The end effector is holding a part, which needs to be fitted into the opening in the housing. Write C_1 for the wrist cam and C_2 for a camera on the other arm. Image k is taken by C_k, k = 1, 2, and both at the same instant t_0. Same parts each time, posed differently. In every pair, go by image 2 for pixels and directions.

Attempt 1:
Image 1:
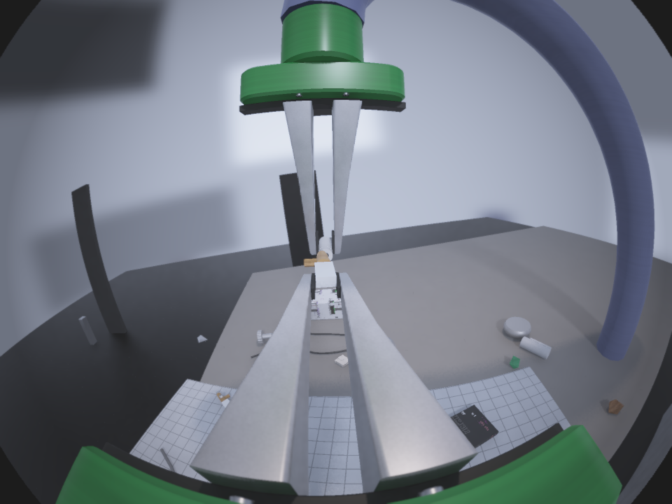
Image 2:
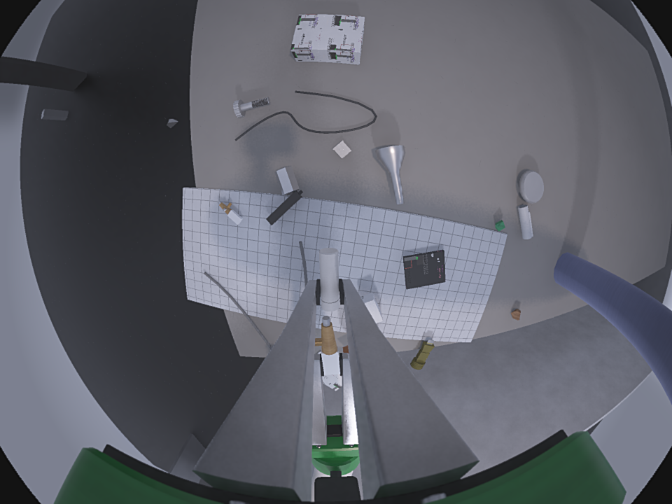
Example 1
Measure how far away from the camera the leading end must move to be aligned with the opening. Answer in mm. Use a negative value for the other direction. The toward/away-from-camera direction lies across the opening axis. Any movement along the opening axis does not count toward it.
4
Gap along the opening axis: 6 mm

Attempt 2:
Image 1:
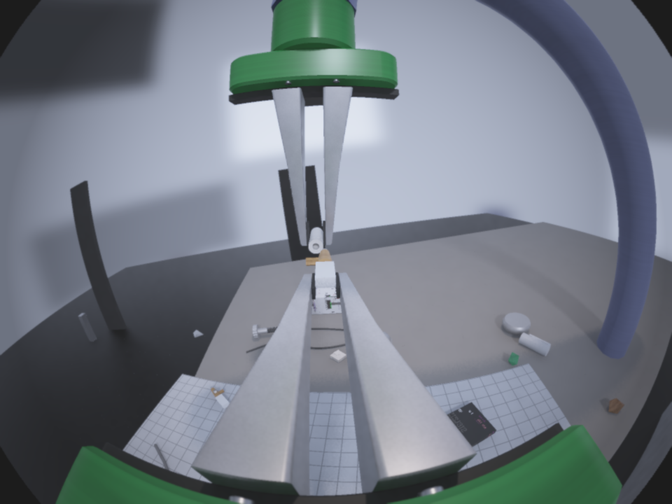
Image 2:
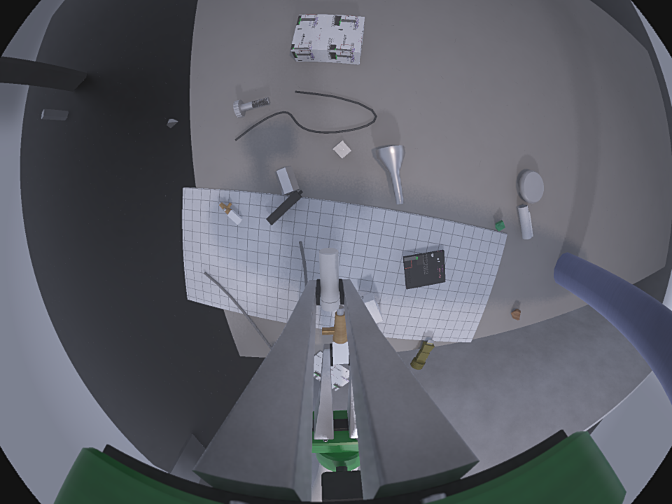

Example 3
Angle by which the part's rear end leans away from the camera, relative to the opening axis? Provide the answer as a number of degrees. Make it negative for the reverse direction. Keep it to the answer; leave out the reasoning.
1

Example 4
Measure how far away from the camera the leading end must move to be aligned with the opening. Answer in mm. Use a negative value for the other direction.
-3
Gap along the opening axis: 3 mm

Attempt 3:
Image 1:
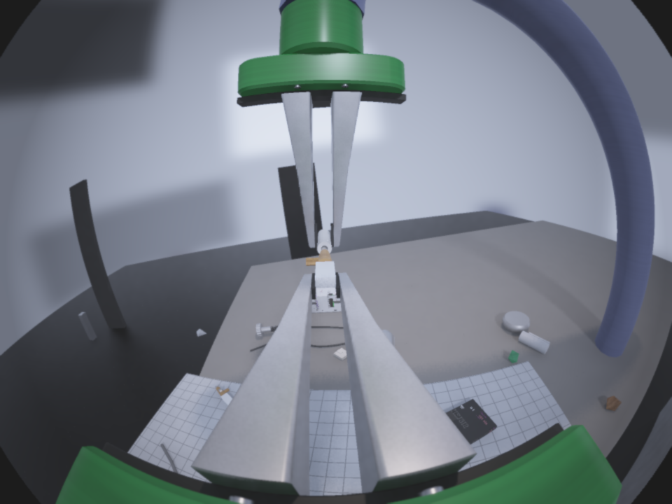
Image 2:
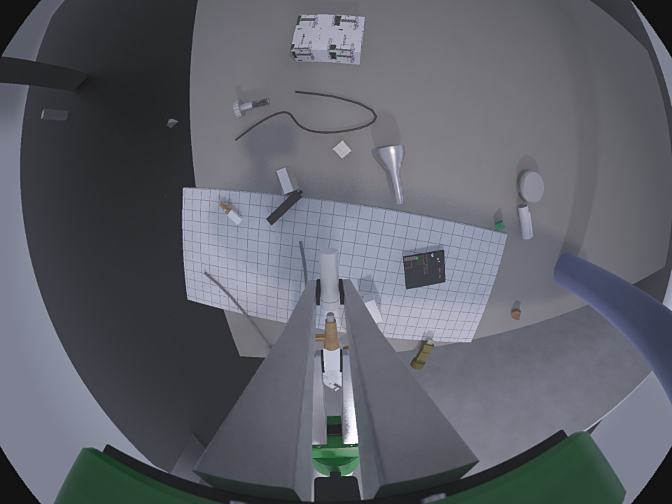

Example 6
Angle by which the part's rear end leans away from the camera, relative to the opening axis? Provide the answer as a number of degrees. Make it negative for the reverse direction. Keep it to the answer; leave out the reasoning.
0

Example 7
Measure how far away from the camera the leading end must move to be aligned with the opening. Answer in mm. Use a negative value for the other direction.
0
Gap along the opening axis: 6 mm

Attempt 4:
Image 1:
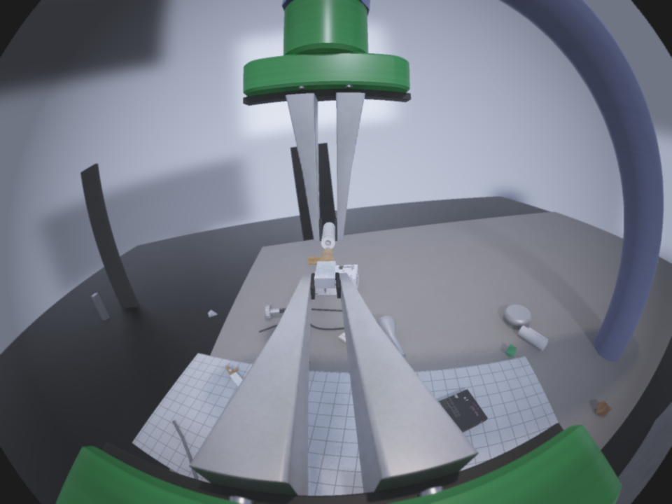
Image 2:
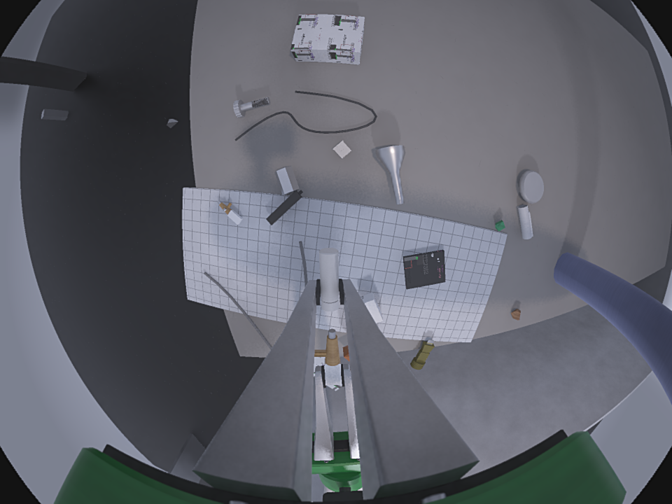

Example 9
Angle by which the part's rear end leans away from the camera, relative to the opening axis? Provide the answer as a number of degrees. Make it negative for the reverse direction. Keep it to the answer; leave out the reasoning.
-3

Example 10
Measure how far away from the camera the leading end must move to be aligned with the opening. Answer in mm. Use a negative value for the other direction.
2
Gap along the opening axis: 18 mm

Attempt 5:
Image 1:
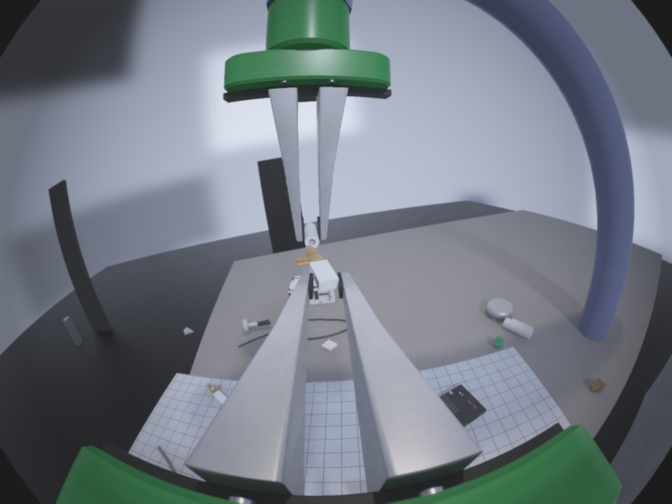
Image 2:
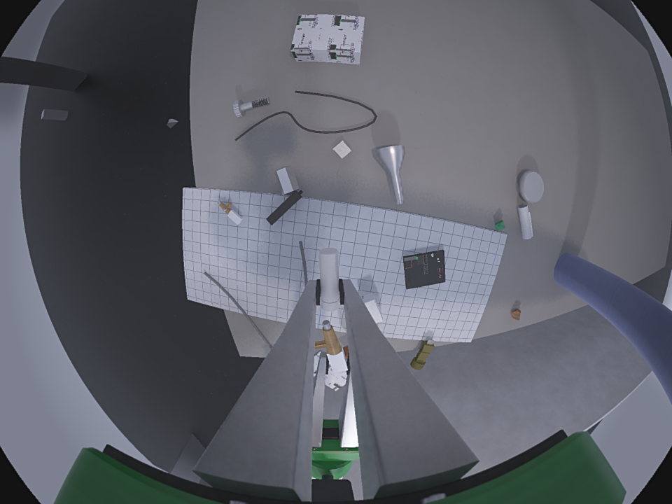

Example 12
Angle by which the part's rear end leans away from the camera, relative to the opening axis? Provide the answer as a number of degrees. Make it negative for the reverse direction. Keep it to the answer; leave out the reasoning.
4

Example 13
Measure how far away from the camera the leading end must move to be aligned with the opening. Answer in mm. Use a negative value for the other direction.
0
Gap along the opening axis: 12 mm
